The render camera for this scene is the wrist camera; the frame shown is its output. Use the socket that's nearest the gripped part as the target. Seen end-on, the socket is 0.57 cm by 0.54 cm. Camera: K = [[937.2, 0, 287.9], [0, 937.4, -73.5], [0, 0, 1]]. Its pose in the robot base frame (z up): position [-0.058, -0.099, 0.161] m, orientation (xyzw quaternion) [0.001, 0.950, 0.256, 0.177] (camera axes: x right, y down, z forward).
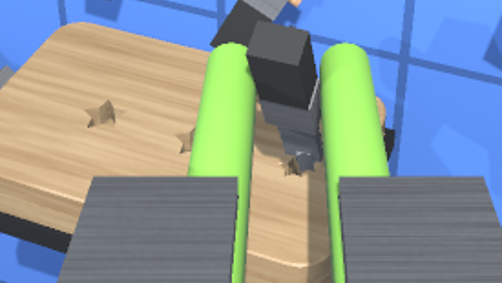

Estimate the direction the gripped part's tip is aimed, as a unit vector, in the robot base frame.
[0.12, 0.90, -0.41]

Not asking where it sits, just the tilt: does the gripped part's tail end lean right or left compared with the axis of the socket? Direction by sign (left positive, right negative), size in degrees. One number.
6

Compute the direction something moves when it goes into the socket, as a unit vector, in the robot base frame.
[0.11, 0.99, 0.00]

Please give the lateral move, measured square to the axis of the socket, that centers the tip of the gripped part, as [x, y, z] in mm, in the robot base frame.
[3.4, -0.4, -1.5]

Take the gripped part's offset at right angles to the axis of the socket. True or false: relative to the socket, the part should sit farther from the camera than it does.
True

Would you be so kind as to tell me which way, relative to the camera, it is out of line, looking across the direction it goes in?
Toward the camera

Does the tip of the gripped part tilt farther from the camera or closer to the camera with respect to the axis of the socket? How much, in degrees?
Farther, 23 deg

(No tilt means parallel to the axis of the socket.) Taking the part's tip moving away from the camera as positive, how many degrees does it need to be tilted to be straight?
-23°

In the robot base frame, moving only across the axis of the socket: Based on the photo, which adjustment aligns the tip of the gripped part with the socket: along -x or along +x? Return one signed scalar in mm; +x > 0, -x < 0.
3
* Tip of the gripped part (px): (307, 163)
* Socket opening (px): (293, 167)
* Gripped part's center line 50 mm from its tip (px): (277, 45)
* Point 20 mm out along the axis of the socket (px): (295, 93)
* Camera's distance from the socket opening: 19.9 cm
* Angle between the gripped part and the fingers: 54 deg
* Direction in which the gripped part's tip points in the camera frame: [0.11, 0.58, 0.81]
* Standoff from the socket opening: 4 mm
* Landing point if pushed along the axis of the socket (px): (306, 176)
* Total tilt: 24 deg
